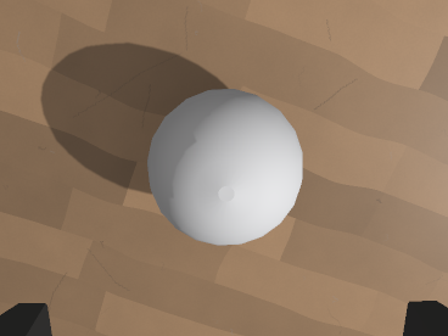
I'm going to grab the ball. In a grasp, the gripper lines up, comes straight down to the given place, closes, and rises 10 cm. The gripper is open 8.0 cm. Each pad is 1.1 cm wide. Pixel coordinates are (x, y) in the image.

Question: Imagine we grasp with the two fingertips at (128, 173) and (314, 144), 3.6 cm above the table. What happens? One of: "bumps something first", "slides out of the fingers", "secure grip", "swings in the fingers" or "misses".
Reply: secure grip
